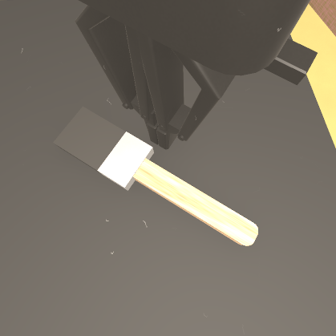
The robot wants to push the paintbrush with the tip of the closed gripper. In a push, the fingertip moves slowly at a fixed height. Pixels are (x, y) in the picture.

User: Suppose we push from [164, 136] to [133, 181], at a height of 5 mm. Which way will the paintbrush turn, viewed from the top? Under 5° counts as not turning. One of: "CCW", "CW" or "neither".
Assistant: CCW
